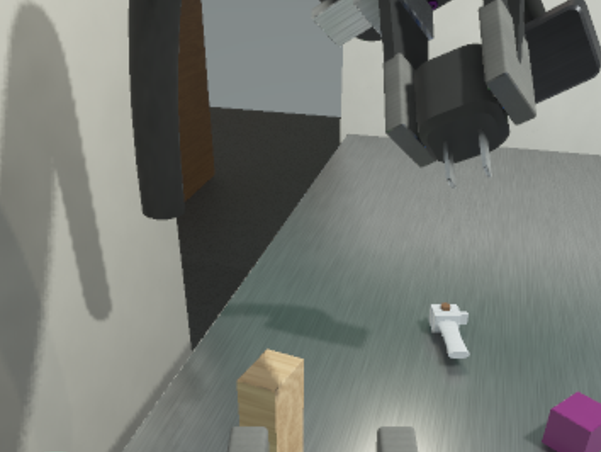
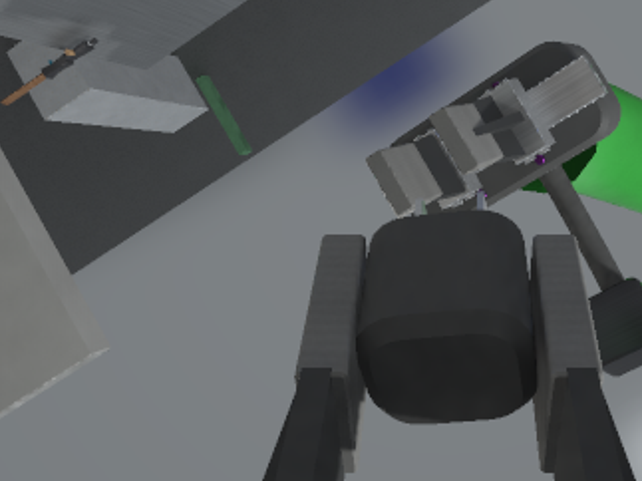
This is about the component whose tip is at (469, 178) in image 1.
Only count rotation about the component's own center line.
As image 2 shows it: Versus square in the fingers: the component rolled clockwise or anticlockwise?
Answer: Anticlockwise
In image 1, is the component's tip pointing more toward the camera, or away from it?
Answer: Toward
